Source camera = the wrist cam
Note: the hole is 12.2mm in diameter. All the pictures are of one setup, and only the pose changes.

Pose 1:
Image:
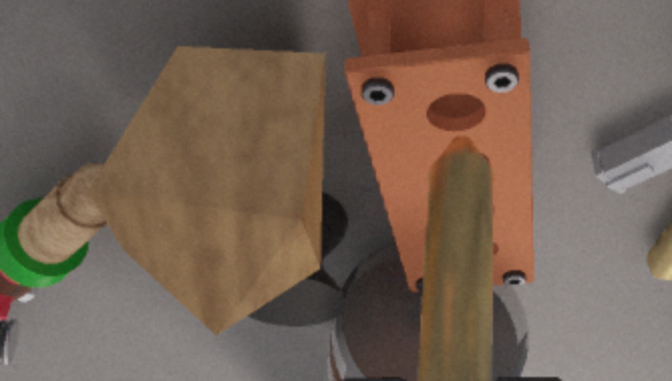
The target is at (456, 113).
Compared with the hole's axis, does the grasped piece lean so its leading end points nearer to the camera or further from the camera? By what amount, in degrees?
Nearer, 4 degrees
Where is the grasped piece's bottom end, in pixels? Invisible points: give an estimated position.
(462, 141)
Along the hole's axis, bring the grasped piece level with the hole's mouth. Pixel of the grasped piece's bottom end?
(459, 99)
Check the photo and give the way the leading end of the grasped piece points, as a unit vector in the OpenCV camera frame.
[0.08, -0.85, 0.53]
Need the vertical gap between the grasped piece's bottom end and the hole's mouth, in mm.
10.4 mm

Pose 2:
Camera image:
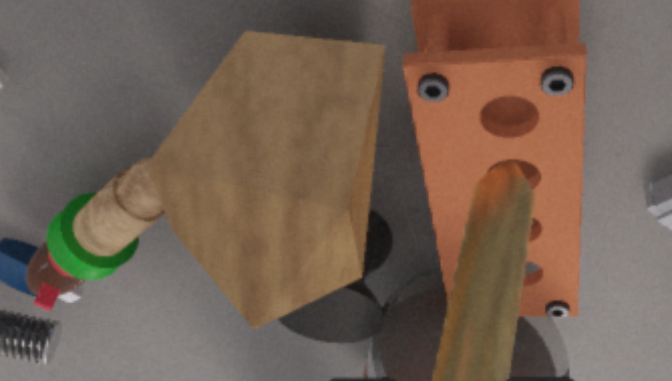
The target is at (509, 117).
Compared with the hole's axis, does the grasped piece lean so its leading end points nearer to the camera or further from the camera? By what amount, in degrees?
Nearer, 1 degree
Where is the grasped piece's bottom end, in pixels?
(509, 166)
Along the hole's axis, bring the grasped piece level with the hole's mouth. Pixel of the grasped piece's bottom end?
(508, 123)
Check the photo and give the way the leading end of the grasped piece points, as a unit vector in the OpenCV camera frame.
[0.24, -0.75, 0.62]
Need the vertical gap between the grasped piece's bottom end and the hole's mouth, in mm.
12.0 mm

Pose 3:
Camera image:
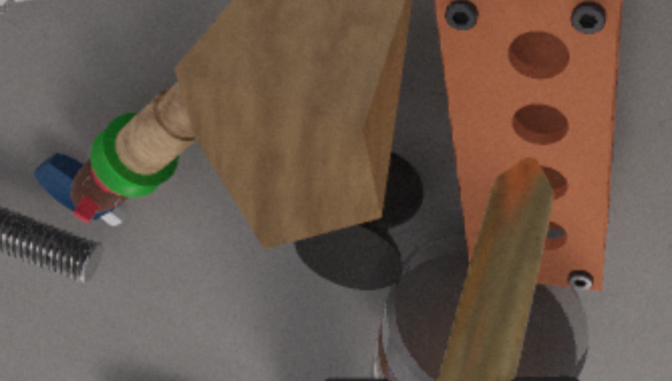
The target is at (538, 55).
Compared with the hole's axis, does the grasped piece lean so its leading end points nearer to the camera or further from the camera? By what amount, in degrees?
Nearer, 5 degrees
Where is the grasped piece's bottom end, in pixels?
(530, 163)
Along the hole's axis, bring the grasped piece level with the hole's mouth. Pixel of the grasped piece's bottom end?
(542, 100)
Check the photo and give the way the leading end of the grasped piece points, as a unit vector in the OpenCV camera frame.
[0.30, -0.76, 0.58]
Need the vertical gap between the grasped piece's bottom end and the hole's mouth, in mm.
18.6 mm

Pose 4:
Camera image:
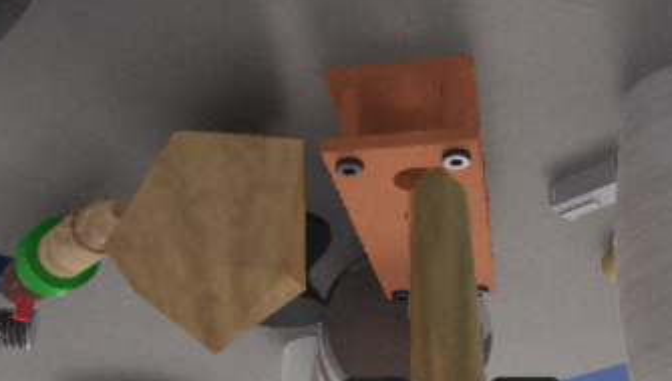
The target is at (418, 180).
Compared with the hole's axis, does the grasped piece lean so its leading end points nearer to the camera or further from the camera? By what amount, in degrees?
Further, 13 degrees
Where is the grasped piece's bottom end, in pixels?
(436, 172)
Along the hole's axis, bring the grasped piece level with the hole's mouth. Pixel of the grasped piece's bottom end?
(434, 125)
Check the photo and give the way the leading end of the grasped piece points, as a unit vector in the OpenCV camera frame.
[0.00, -0.72, 0.69]
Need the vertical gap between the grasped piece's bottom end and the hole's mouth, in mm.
11.2 mm

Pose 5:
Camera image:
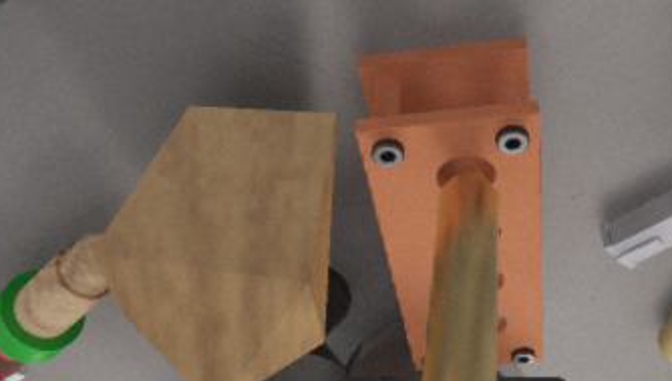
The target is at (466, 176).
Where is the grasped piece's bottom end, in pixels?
(470, 171)
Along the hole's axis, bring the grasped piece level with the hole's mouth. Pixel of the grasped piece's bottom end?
(470, 170)
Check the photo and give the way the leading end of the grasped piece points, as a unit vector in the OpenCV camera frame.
[0.12, -0.73, 0.68]
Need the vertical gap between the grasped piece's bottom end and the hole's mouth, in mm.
0.4 mm

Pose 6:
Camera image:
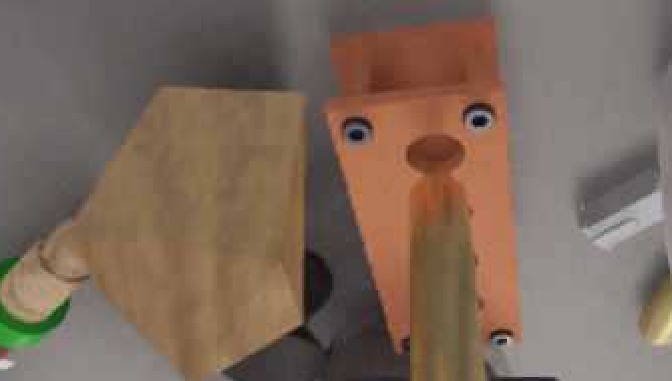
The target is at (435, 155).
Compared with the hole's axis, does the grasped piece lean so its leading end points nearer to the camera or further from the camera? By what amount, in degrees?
0 degrees
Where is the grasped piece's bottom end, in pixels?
(436, 172)
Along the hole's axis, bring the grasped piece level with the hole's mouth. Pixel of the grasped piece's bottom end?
(435, 155)
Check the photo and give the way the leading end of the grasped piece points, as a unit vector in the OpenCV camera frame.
[0.00, -0.72, 0.69]
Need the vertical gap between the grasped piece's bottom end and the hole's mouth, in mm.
4.8 mm

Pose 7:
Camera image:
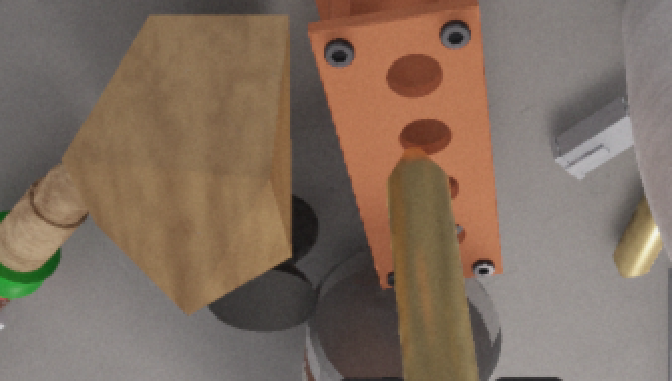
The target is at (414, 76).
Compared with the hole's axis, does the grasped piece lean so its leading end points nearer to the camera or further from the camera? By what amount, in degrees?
Nearer, 8 degrees
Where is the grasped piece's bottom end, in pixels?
(413, 153)
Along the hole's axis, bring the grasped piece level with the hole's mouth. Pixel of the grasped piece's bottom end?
(405, 77)
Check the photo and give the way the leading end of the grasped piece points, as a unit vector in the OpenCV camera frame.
[-0.08, -0.80, 0.59]
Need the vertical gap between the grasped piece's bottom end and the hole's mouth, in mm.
22.9 mm
